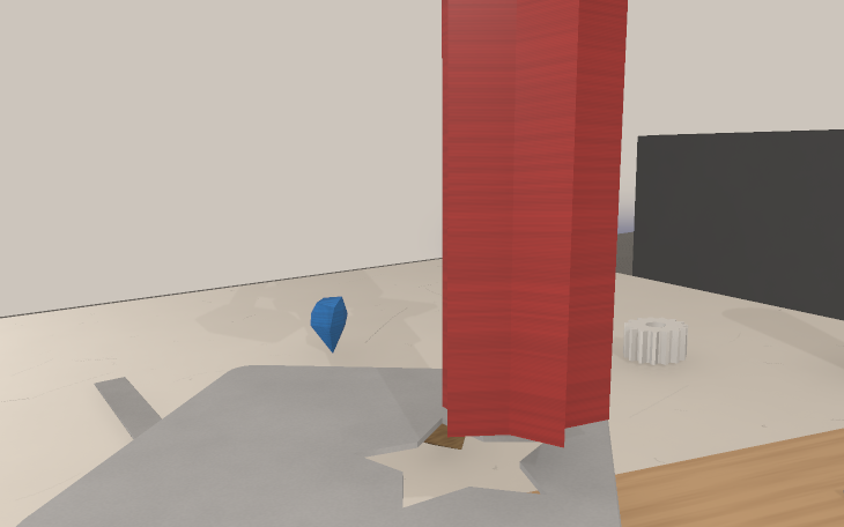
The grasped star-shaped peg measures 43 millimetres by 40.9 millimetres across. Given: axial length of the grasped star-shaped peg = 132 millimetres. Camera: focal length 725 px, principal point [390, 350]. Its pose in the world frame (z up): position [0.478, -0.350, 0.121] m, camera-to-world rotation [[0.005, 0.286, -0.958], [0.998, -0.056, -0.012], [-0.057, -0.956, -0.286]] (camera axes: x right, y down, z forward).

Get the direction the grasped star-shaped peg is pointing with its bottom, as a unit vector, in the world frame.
[0.10, -0.04, -0.99]
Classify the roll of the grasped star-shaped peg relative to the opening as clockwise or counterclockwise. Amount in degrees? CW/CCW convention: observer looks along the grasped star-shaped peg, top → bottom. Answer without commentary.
clockwise, 24°
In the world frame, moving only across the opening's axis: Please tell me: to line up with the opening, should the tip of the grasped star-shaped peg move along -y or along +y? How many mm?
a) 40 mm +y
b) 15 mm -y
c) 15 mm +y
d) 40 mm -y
b
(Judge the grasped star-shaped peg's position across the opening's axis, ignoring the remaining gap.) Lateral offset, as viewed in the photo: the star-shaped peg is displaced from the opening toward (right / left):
Right
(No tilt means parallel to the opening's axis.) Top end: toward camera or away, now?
away
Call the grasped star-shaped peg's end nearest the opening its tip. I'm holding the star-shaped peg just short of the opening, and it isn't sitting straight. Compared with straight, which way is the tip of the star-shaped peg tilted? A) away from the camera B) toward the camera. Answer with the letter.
B
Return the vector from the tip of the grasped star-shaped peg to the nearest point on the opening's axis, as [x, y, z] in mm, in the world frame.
[-0.1, -15.2, 0.0]
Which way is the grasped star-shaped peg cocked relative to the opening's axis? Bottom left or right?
left
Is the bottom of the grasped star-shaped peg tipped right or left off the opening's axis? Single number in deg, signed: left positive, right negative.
2
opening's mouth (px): [458, 458]
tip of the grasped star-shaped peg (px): [517, 420]
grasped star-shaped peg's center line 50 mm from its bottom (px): [522, 217]
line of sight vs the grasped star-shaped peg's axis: 73°
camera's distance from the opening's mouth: 18.7 cm
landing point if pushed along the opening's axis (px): [518, 455]
